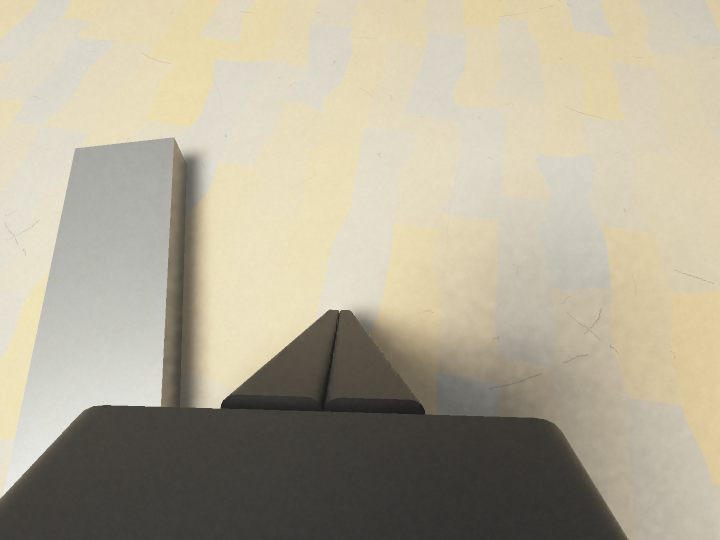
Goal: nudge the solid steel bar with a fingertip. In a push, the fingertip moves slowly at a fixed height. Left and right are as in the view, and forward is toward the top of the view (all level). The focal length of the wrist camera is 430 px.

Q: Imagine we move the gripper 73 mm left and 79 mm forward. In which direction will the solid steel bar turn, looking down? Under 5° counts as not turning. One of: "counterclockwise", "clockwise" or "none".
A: counterclockwise
